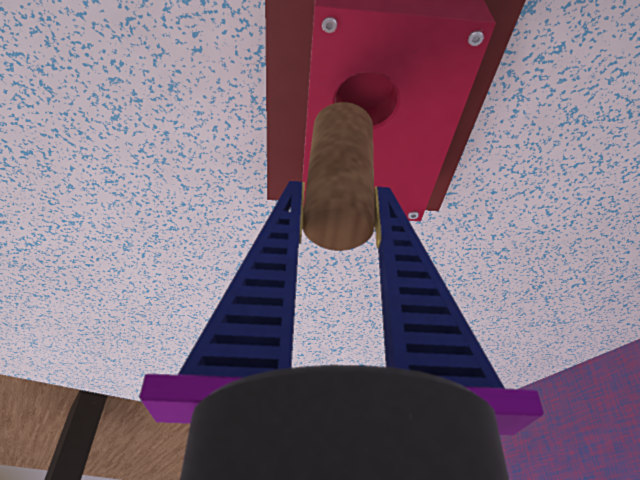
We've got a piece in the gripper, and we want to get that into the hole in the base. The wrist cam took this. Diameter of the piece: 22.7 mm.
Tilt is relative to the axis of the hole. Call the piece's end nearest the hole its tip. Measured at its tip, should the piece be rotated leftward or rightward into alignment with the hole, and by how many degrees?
Leftward, 2.9°

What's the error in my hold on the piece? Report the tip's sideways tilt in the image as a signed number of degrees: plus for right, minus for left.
2.9°

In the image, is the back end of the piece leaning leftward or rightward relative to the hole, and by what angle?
Leftward, 2.9°

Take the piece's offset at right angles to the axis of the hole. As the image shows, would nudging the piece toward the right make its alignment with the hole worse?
No
